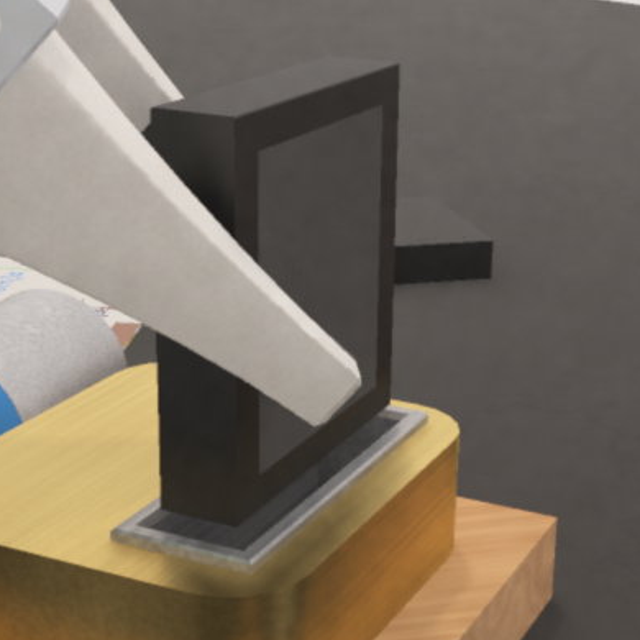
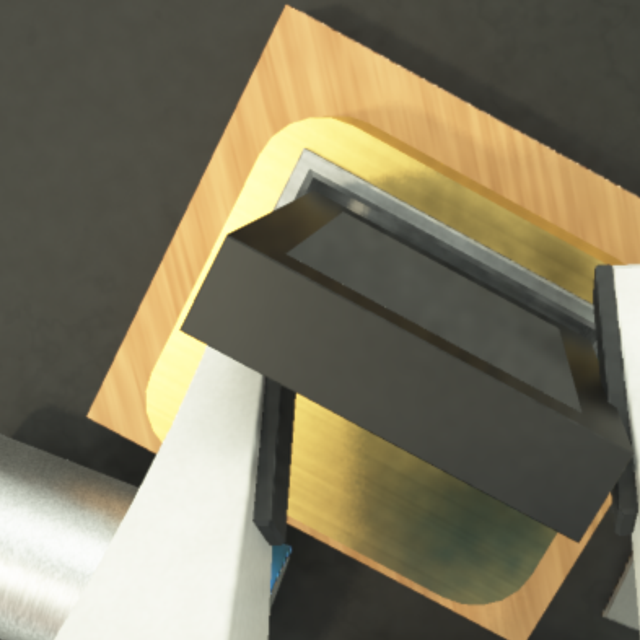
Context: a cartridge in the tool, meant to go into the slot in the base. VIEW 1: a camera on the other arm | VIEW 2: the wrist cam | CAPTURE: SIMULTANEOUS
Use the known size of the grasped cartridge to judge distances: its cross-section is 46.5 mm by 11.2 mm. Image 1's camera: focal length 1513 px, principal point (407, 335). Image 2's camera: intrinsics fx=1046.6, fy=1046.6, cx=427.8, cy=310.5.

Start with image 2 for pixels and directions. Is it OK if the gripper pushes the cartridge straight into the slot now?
Yes. It's lined up and straight, so guide it straight in.
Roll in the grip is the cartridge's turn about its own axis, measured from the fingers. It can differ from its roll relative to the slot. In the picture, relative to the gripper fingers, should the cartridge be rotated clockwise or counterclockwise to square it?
It should be rotated counterclockwise.
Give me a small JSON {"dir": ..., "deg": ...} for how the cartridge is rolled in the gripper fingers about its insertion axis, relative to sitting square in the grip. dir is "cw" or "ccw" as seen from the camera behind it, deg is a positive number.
{"dir": "cw", "deg": 32}
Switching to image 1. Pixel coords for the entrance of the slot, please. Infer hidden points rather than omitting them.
(284, 464)
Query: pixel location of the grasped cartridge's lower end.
(285, 453)
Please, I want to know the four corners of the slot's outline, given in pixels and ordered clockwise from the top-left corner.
(145, 523), (319, 399), (401, 414), (240, 546)
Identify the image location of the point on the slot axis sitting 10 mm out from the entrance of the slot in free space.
(284, 397)
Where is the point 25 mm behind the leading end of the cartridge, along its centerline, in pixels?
(285, 281)
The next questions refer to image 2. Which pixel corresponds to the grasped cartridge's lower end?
(435, 297)
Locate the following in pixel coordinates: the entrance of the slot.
(435, 296)
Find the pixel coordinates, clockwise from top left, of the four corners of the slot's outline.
(312, 177), (600, 334), (555, 411), (270, 258)
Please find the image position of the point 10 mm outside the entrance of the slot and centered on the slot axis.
(431, 309)
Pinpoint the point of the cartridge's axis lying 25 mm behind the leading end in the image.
(423, 334)
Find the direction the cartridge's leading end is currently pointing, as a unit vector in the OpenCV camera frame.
[0.06, -0.20, 0.98]
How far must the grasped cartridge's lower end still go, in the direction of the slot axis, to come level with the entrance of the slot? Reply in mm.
2 mm
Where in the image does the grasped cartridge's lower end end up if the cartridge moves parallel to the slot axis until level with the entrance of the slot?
(435, 295)
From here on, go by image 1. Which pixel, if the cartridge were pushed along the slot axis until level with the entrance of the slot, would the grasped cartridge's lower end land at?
(285, 464)
